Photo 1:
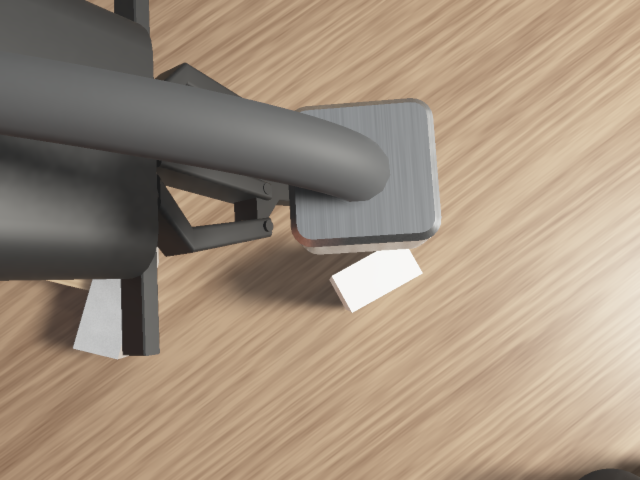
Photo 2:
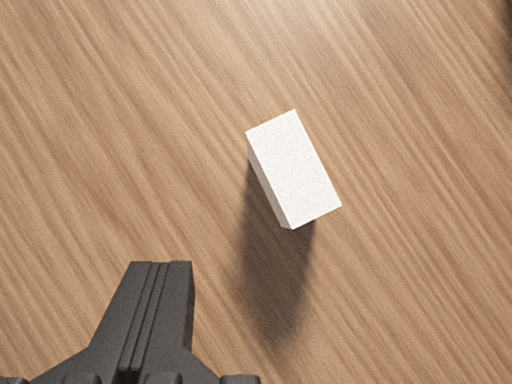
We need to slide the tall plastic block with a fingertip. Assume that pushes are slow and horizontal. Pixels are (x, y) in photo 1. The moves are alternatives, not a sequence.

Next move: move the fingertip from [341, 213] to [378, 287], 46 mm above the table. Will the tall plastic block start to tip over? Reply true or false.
true

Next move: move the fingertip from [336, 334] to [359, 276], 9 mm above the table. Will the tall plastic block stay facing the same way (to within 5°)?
No

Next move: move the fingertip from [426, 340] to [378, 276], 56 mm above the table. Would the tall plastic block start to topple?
Yes.

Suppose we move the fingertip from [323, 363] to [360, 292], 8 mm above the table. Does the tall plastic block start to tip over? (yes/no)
no

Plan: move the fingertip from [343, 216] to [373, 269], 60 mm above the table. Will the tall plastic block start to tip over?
Yes

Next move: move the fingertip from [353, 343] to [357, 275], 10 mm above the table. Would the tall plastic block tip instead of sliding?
No
